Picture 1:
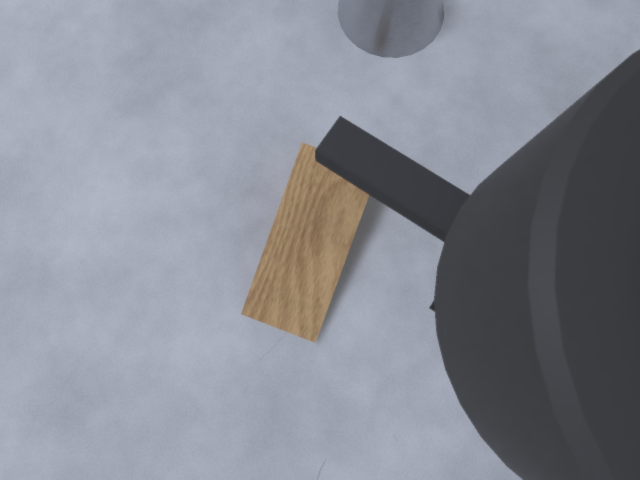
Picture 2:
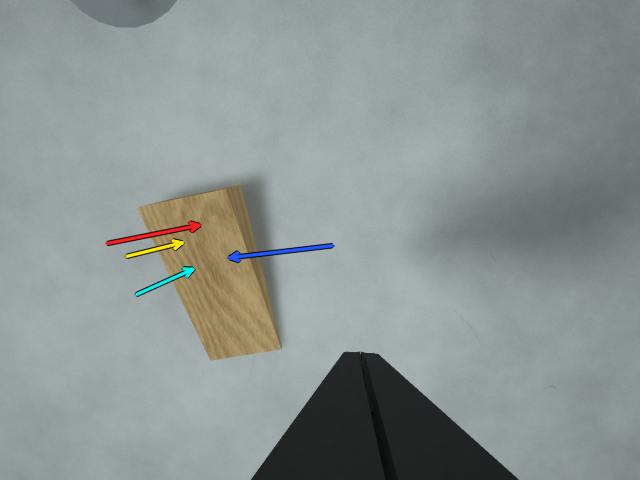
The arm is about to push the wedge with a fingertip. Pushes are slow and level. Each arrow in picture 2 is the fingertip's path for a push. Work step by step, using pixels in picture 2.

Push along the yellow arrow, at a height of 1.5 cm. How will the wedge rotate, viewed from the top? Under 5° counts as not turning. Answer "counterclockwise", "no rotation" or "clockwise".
Center of mass: (214, 260)
Path: (127, 256) to (181, 242)
Looking along the push, its line passes 1.4 cm left of the center of mass.
Pushing on the left turns it clockwise.
Answer: clockwise
